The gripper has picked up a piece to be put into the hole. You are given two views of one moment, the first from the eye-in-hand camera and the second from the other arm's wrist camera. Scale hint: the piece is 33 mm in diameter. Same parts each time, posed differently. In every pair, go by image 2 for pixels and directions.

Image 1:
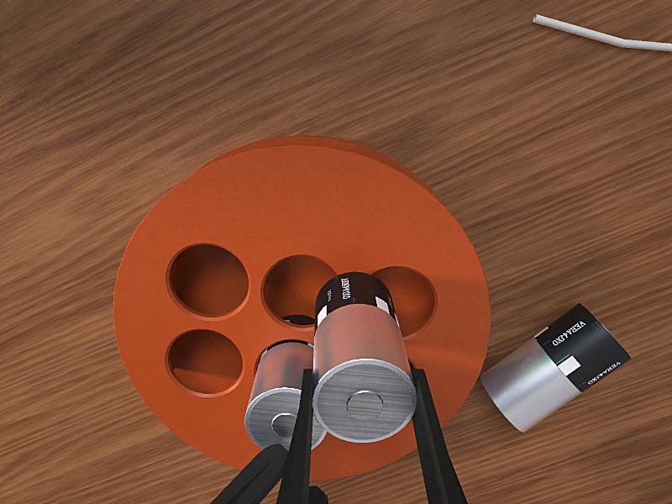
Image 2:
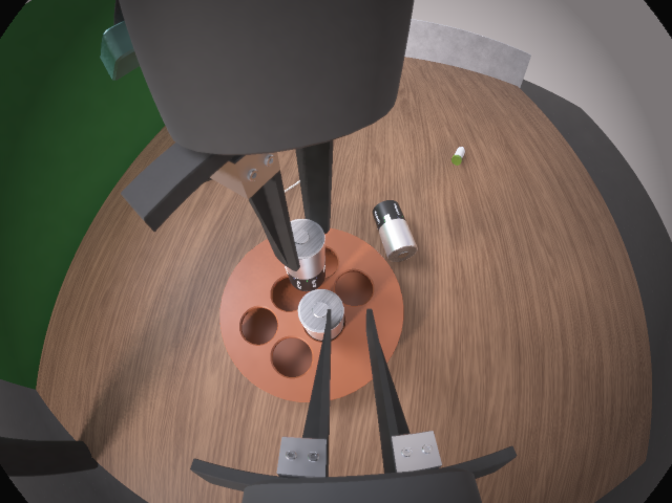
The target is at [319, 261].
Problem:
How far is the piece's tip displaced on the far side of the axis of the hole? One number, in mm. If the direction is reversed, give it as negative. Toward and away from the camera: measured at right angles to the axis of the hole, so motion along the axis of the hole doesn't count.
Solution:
-12
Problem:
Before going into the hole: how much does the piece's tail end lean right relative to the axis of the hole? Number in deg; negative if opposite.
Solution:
3
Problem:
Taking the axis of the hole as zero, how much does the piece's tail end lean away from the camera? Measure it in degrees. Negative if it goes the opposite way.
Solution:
-1
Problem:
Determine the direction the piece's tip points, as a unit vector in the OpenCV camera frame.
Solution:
[-0.03, 0.50, 0.87]

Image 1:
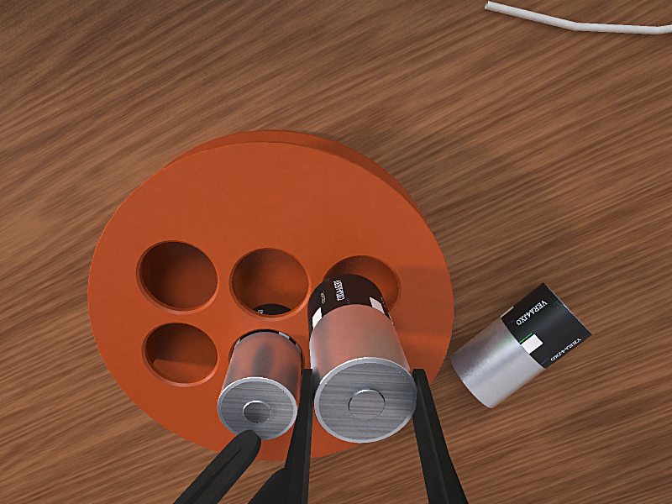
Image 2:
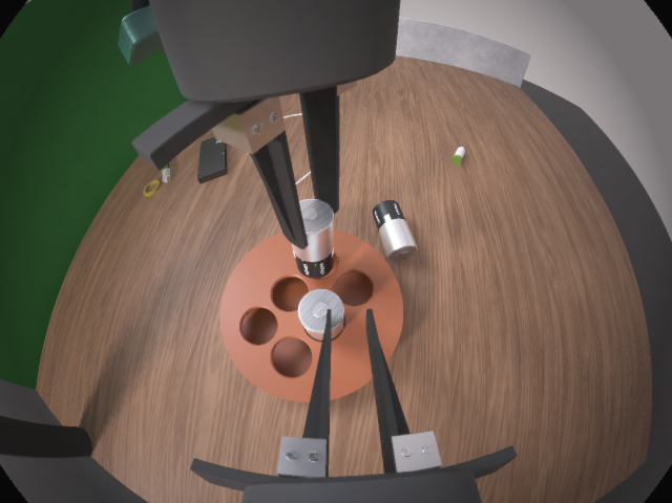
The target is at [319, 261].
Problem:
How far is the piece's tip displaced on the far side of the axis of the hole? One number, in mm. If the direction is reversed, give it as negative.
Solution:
-6
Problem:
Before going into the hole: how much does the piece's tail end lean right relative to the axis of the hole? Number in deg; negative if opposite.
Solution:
2
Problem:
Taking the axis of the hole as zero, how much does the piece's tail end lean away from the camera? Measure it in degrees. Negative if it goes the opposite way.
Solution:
3
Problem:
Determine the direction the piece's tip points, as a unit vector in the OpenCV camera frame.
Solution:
[0.00, 0.56, 0.83]

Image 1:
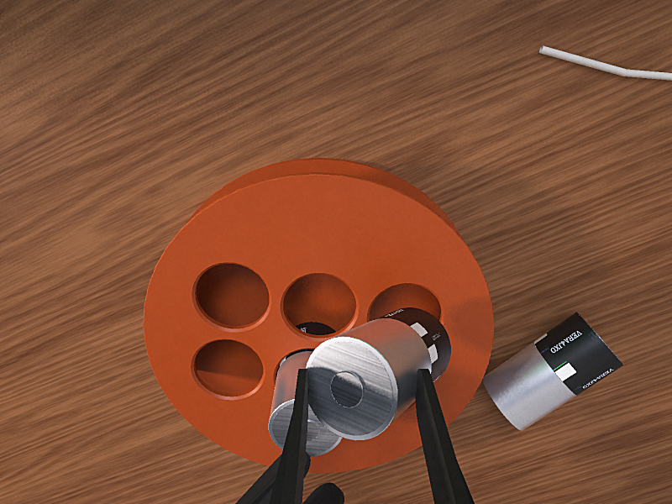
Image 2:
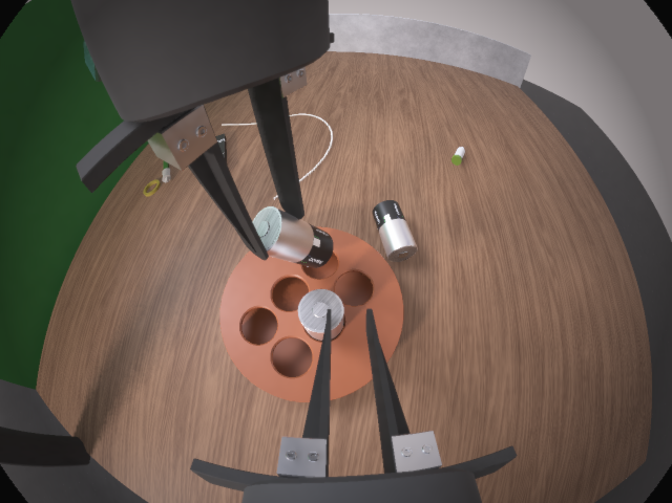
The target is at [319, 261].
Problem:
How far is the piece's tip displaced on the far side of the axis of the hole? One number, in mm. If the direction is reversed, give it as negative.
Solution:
0
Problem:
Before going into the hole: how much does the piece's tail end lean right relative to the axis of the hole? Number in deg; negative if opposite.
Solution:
-33
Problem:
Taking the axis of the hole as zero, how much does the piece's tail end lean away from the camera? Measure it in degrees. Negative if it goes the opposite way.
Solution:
-9
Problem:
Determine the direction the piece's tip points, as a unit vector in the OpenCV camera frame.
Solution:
[0.53, 0.21, 0.82]

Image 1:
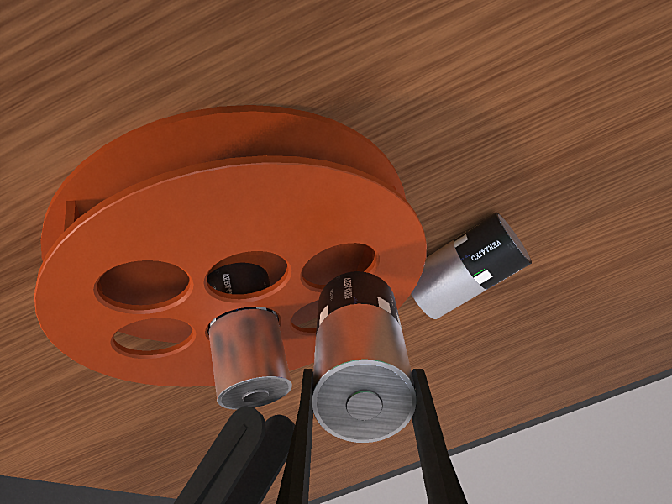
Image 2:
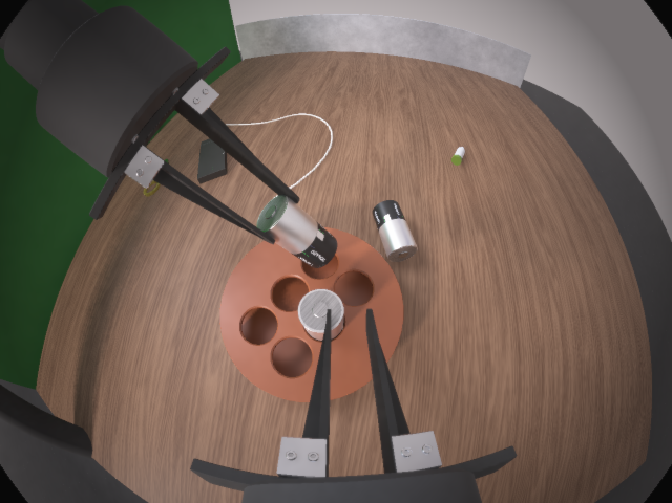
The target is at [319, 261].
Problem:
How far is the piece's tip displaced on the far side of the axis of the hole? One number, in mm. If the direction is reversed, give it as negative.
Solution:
0
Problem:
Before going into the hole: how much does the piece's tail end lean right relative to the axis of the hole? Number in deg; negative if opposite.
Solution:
-32
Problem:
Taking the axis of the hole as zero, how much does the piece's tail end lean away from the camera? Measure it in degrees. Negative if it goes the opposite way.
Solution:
9
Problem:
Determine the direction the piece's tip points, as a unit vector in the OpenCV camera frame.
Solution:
[0.56, 0.46, 0.69]

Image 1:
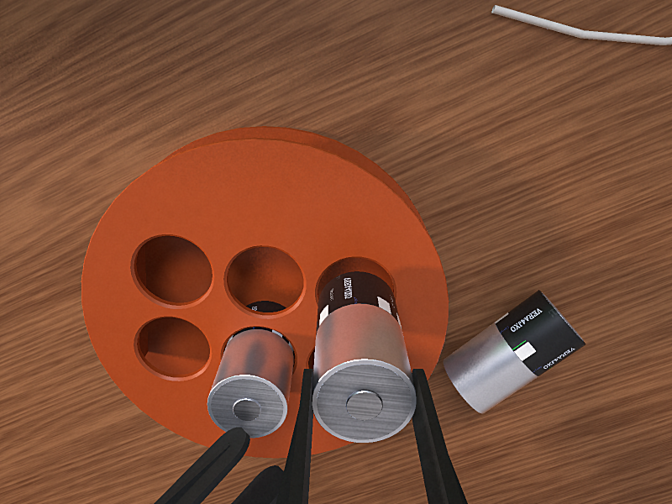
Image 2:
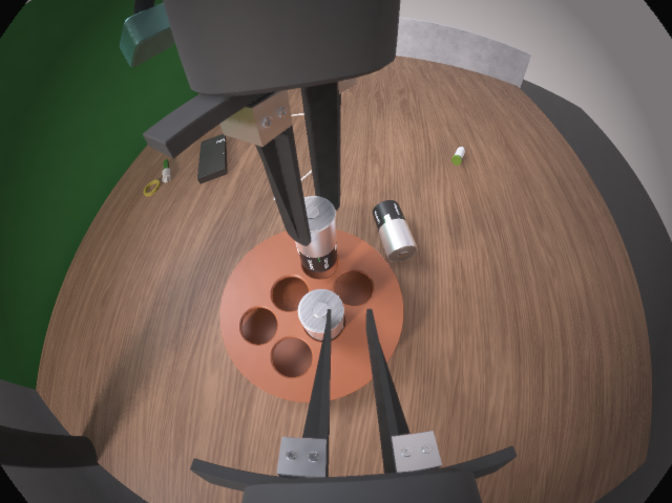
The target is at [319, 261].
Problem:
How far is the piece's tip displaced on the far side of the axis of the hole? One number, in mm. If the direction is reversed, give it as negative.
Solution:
0
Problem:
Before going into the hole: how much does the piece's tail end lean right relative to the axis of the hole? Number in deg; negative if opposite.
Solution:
0
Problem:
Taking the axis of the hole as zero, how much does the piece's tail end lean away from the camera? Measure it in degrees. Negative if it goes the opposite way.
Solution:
0
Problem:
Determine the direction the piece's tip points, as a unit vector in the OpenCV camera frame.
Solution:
[0.02, 0.50, 0.86]
